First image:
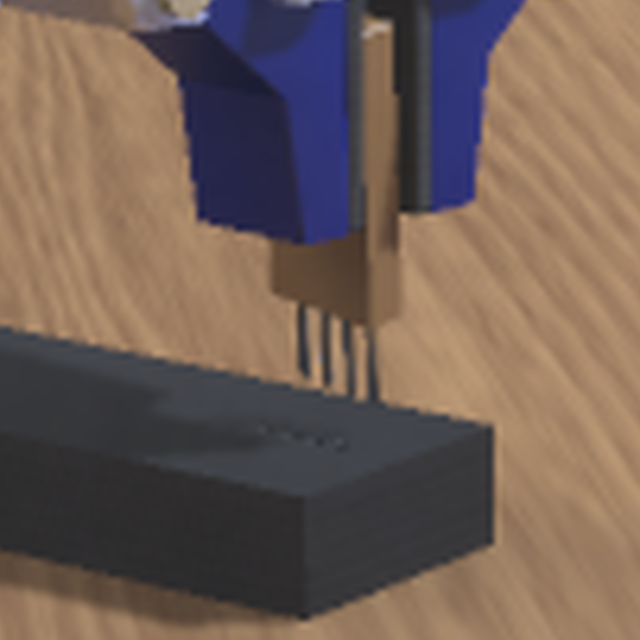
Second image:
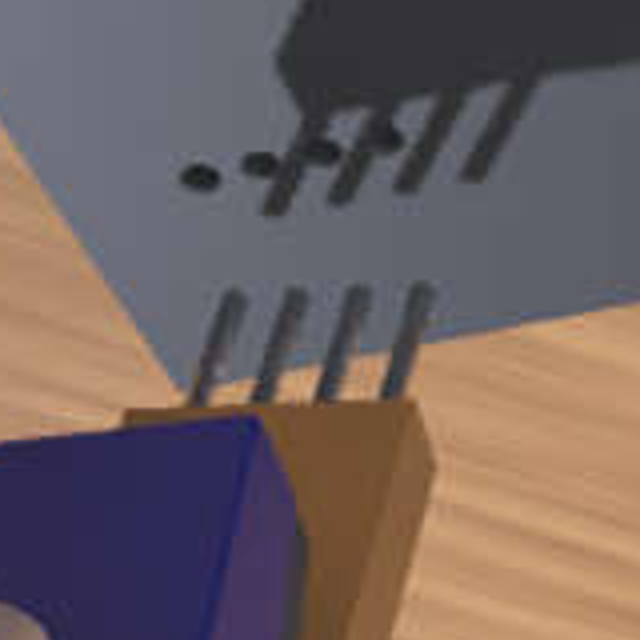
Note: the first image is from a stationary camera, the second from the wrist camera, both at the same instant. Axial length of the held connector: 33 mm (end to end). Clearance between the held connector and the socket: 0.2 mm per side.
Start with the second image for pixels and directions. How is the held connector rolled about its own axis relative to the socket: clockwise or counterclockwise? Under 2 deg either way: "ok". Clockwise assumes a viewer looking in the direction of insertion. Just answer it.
clockwise

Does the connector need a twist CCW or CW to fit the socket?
It needs a 7° twist CCW.

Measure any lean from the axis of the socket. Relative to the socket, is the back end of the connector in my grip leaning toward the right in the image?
No

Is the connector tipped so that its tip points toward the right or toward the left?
Its tip points toward the right.

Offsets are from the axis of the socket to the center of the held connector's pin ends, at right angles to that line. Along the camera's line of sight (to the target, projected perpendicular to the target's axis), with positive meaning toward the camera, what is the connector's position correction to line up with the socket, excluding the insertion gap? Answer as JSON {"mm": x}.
{"mm": 4.1}

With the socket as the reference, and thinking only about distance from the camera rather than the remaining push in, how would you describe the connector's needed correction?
Closer to the camera

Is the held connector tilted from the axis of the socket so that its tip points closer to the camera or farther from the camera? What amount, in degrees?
farther, 6 deg
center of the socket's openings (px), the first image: (304, 438)
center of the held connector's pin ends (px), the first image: (340, 389)
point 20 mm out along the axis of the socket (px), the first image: (302, 194)
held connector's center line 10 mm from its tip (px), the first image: (335, 276)
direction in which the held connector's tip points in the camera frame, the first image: [0.03, 0.89, 0.46]
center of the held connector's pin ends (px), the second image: (328, 295)
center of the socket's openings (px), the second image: (291, 159)
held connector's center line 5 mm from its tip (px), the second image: (298, 387)
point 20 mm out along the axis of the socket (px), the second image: (227, 605)
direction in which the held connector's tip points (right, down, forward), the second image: [0.14, -0.54, 0.83]
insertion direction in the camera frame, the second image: [0.02, -0.65, 0.76]
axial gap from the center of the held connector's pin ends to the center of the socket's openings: 3.0 mm
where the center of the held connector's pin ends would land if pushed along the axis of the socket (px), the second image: (336, 235)
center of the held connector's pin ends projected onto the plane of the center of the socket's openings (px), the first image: (340, 425)
